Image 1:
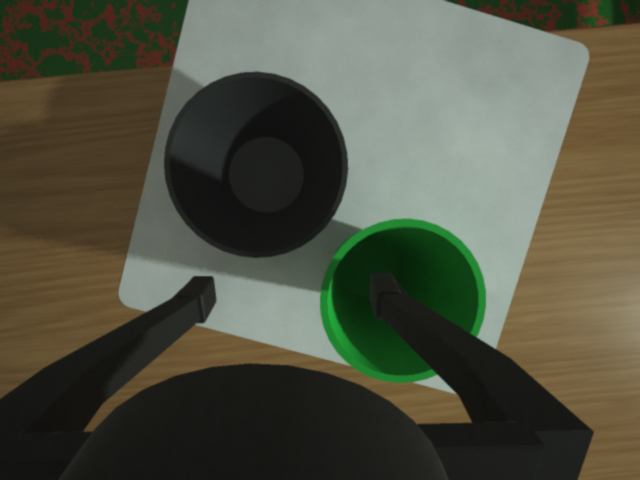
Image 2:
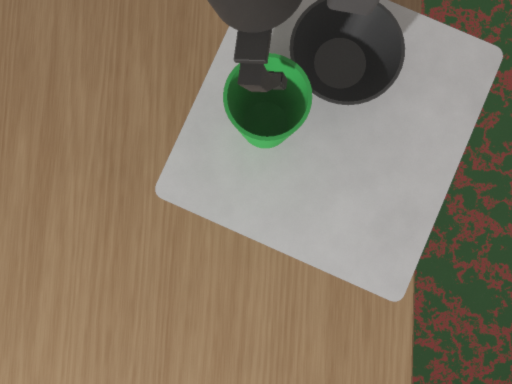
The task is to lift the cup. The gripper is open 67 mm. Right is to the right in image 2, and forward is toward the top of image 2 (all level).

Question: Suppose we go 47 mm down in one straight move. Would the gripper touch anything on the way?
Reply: No
